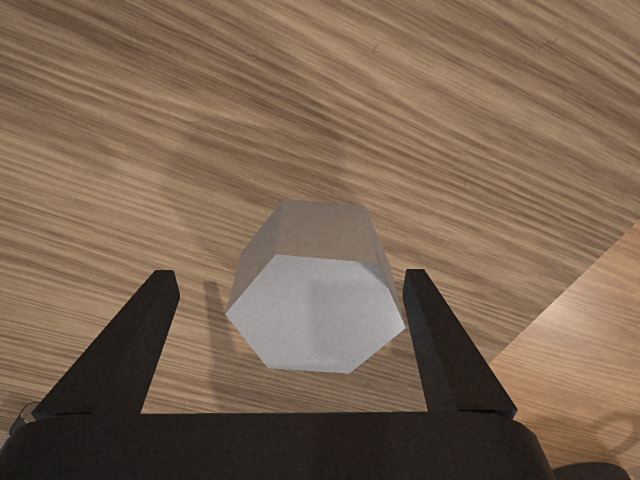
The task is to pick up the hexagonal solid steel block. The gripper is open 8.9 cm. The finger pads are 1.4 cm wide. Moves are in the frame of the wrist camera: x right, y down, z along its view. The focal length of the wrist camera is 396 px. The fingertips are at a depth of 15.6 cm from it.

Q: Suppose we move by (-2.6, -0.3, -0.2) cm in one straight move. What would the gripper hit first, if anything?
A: The hexagonal solid steel block
